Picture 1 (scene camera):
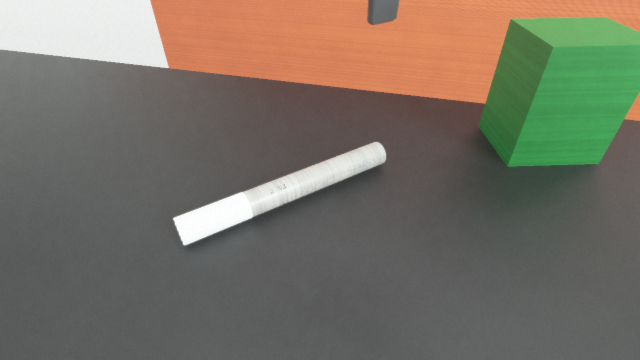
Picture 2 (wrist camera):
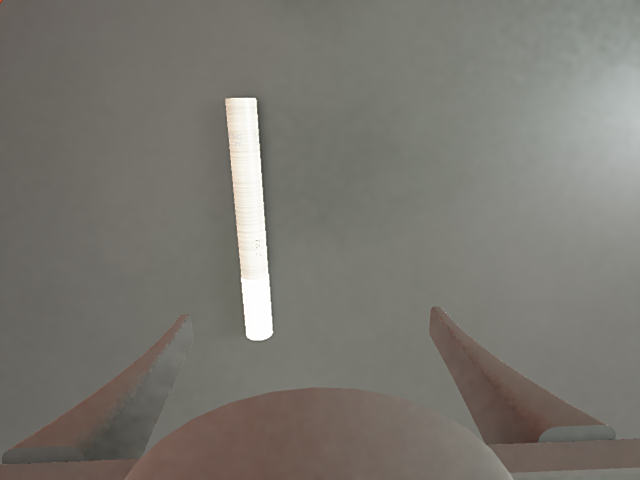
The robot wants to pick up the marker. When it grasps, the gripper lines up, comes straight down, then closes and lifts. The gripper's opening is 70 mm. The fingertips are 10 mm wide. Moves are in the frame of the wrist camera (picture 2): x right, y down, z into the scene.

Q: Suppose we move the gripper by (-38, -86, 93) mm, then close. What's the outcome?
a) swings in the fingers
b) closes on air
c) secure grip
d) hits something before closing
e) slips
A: c

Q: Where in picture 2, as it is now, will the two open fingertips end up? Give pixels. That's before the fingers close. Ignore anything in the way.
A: (179, 128) and (310, 125)
